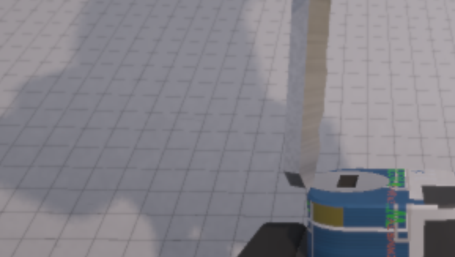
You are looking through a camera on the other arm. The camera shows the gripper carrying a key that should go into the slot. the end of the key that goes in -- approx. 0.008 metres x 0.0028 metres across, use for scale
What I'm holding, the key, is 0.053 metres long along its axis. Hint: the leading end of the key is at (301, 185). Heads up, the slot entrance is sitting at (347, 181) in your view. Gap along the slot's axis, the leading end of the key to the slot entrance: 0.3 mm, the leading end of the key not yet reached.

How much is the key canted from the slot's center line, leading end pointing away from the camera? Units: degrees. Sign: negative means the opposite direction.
1

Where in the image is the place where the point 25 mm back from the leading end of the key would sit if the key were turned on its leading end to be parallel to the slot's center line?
(299, 26)

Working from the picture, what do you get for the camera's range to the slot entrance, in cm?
9.8 cm

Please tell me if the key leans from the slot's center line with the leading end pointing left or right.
left

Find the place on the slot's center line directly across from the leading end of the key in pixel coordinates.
(347, 179)

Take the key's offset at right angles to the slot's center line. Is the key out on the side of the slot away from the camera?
No

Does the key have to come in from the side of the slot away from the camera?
No

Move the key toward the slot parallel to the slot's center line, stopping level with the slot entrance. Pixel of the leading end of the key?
(301, 187)

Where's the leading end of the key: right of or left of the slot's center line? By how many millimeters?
left, 7 mm

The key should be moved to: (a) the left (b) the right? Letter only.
b

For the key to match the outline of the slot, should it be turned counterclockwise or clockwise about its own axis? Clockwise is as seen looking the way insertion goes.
counterclockwise

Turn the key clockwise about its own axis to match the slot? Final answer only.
no

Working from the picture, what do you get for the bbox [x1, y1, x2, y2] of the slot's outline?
[335, 174, 358, 187]
